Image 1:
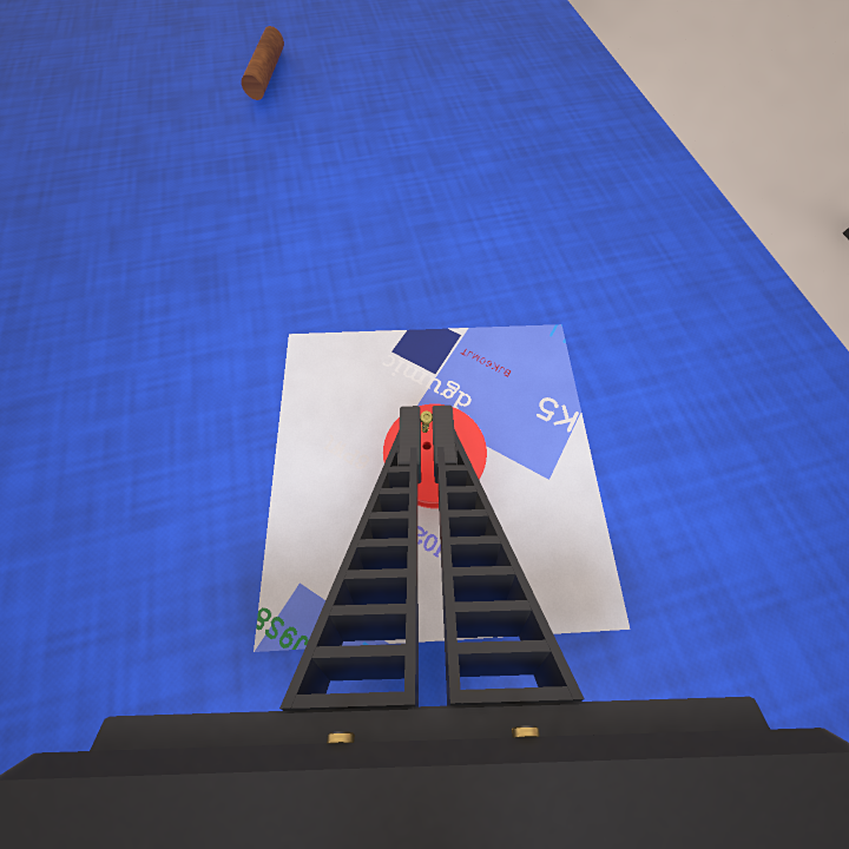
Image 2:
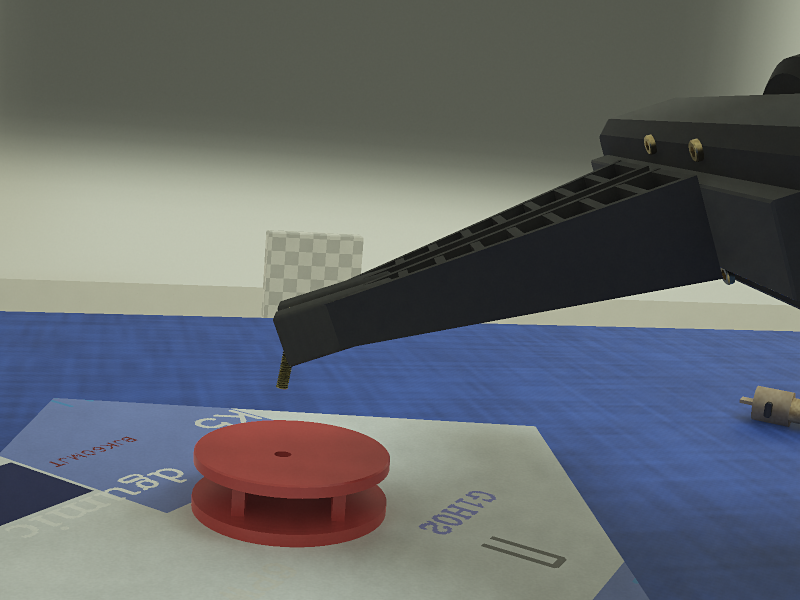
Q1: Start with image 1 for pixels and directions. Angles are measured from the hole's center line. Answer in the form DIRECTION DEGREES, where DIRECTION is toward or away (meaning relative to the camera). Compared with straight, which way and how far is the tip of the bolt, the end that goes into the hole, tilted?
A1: away 7

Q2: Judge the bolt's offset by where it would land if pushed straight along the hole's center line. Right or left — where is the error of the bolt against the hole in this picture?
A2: Left

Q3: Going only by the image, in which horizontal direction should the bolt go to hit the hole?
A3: Rightward

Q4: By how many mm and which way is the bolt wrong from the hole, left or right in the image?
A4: 0.9 mm left

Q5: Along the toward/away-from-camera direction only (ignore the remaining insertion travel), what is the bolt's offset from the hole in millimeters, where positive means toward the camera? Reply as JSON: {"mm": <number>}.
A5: {"mm": -1.2}
